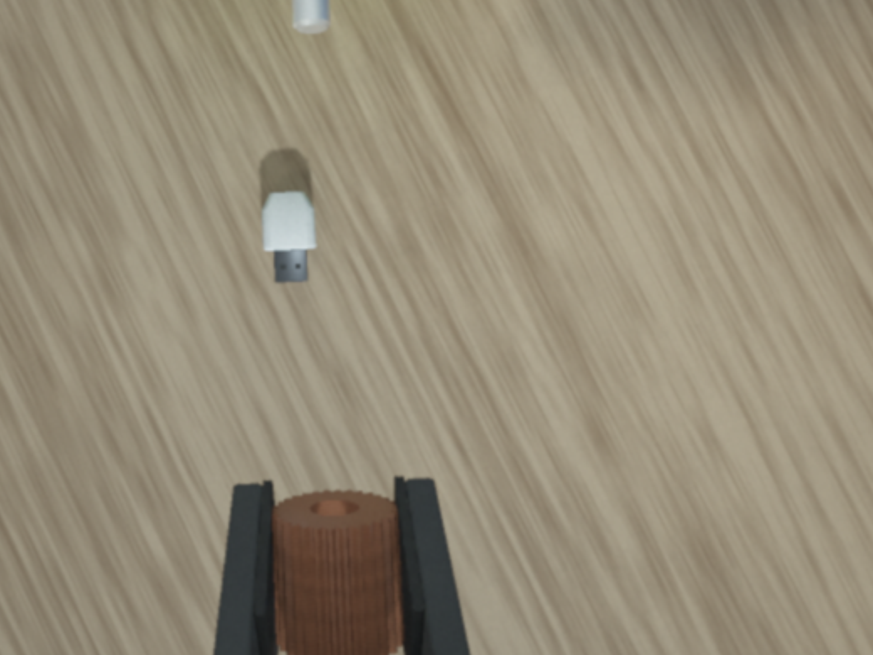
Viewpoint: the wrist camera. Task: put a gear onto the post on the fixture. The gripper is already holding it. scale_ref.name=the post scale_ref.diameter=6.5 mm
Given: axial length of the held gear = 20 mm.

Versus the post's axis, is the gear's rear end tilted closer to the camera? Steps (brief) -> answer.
Leading end at (334, 507)
20 mm back along its center line: (339, 634)
If it were straight, that would be at (339, 628)
The difference has a component of 6.7 px closer to the camera
At about 3.61 px/mm, that's 6.7 / 3.61 = 1.9 mm
Its rear end leans asin(1.9 / 20) = 5° that way, so its leading end points farther from the camera
So: Yes

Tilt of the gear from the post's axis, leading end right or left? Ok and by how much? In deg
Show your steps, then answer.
Leading end at (334, 507)
20 mm back along its center line: (339, 634)
If it were straight, that would be at (339, 628)
The difference has a component of 0.1 px right
At about 6.02 px/mm, that's 0.1 / 6.02 = 0.0 mm
Its rear end leans asin(0.0 / 20) = 0° that way
So: 0°

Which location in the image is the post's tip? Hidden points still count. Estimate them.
(312, 29)

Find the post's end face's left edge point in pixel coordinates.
(297, 29)

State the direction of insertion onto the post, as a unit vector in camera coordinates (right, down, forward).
[-0.04, -1.00, 0.02]

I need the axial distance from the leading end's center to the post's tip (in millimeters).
81.1 mm

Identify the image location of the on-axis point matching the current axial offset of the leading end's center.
(332, 507)

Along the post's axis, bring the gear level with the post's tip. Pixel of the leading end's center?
(314, 28)

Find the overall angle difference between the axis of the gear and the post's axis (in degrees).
5°
